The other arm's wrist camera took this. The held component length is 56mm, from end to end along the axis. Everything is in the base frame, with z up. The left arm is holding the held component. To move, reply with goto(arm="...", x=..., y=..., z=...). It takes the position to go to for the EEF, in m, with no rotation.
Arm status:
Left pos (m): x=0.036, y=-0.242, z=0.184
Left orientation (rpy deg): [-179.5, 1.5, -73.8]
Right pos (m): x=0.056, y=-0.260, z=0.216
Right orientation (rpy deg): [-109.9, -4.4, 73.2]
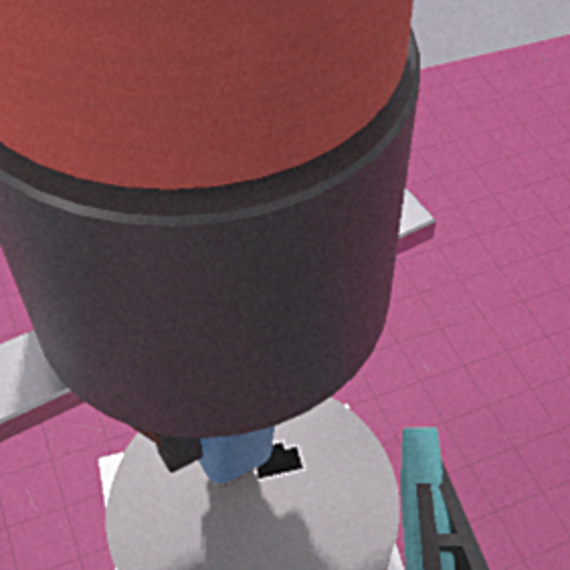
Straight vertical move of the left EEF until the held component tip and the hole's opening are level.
goto(arm="left", x=0.036, y=-0.242, z=0.181)
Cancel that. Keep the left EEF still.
goto(arm="left", x=0.036, y=-0.242, z=0.184)
